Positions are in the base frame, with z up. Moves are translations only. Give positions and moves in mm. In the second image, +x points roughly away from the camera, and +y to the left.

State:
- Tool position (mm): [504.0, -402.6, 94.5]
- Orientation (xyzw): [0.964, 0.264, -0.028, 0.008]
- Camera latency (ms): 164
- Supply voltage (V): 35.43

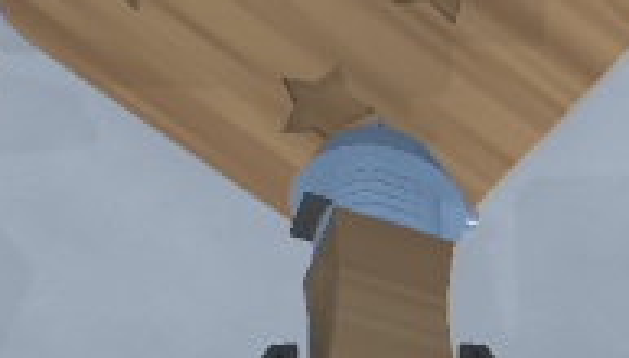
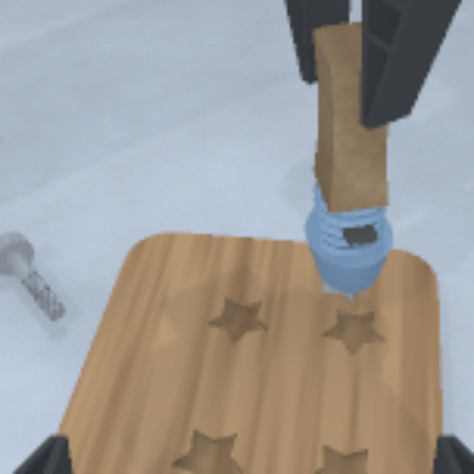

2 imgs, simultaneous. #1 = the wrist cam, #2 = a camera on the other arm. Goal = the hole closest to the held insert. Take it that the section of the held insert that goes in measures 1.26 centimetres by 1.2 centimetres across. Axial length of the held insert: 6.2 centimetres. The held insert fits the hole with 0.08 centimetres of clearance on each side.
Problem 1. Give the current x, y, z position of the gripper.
[504.0, -402.6, 94.5]
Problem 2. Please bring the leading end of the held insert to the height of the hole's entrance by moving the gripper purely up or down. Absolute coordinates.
[504.0, -402.6, 87.8]
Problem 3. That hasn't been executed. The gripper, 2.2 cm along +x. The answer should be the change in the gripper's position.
[22.0, 0.0, 0.0]
